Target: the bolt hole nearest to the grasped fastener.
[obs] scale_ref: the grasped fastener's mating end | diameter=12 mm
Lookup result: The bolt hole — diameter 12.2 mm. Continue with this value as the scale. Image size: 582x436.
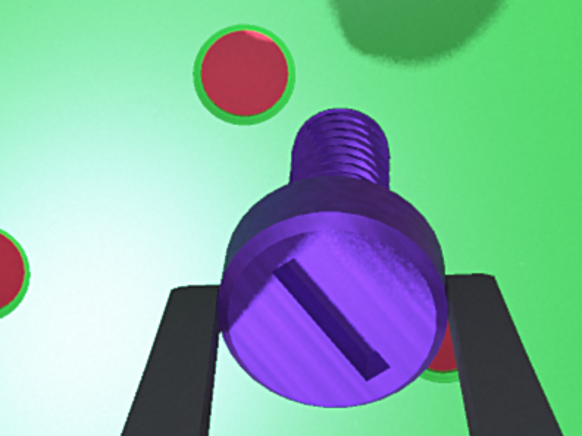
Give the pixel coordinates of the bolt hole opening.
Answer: [244, 75]
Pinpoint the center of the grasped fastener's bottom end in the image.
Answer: [341, 149]
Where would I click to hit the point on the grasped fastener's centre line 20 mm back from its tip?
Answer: [336, 243]
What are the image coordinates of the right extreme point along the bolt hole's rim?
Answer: [288, 74]
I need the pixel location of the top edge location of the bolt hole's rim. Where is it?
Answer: [244, 31]
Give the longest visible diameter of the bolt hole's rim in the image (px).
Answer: 88
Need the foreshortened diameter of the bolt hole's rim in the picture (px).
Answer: 86
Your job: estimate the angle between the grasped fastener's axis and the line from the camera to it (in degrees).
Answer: 29.6
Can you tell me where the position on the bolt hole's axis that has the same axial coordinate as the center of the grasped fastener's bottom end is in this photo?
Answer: [233, 121]
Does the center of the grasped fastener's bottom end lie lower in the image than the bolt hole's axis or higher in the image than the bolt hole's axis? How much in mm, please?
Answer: 3 mm lower
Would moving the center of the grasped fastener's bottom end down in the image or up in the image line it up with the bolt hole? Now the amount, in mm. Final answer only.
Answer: 3 mm up
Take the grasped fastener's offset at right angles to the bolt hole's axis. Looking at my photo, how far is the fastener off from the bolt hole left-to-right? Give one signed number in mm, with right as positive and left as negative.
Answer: +13 mm
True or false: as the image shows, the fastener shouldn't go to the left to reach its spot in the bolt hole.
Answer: False
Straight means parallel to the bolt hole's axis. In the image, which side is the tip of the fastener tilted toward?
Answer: Right
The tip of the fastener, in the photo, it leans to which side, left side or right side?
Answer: right
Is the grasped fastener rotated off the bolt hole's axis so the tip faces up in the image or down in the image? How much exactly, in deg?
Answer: 14.3 deg up
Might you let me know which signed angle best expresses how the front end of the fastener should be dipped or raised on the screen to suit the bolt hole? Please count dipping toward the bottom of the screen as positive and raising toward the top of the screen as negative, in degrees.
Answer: +14.3°
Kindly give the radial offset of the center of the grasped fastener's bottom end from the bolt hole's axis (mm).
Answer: 13
